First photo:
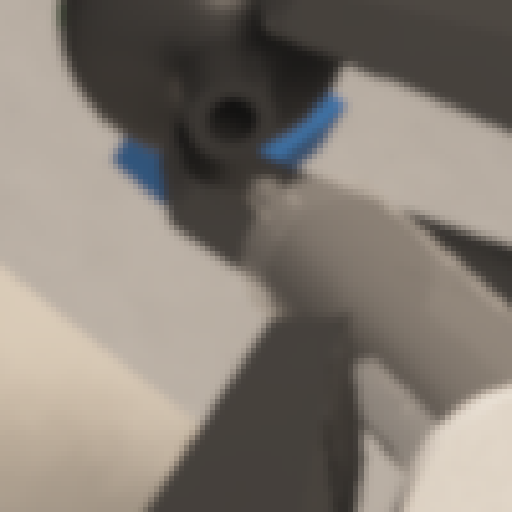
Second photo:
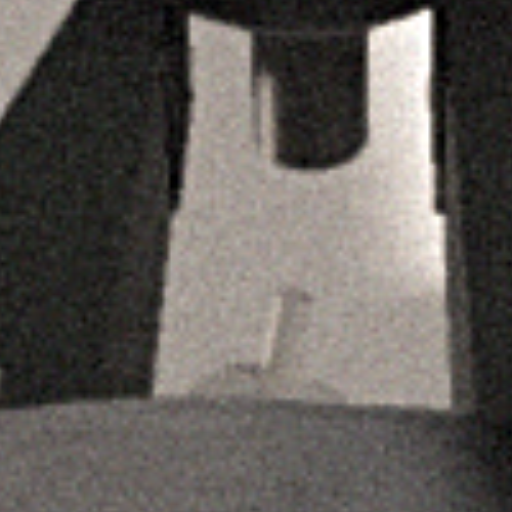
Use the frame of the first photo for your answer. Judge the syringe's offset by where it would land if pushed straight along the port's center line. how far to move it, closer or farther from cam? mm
farther, 1.6 mm

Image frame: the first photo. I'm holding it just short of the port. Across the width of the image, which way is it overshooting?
To the right.

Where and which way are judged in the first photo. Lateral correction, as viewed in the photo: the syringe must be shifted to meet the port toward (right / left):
Left

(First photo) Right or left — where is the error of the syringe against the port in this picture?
Right

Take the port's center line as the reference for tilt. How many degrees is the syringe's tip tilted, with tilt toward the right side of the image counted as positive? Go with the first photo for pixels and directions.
-16°

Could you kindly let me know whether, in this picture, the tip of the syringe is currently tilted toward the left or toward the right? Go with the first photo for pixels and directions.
The tip is tilted toward the left.
